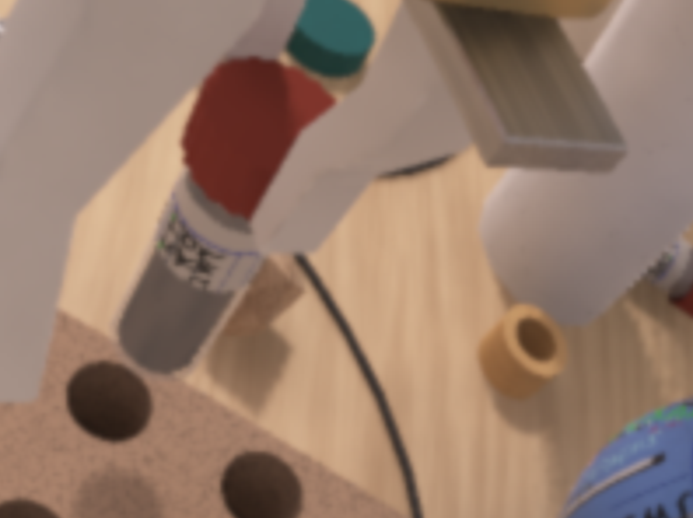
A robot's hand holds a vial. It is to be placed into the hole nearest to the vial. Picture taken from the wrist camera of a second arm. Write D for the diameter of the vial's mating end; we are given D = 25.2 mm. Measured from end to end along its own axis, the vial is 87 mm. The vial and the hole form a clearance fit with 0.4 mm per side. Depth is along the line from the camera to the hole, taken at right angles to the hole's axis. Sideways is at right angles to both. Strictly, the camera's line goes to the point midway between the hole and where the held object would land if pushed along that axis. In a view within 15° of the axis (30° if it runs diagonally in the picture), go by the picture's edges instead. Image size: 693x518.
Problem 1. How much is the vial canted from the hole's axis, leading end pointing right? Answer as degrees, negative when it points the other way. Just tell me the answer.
0

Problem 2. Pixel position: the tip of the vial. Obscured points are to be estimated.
[155, 340]

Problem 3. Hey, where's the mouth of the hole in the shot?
[109, 400]

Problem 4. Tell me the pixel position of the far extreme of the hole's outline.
[128, 367]

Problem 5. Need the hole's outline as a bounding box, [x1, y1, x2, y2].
[65, 360, 152, 442]

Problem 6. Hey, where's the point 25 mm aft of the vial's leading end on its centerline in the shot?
[185, 287]

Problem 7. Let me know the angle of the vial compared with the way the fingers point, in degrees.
0

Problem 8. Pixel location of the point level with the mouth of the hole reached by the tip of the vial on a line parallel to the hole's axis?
[116, 408]

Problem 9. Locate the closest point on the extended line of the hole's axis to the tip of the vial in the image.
[147, 331]

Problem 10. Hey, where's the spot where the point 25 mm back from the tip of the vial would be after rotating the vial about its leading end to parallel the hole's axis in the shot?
[185, 288]
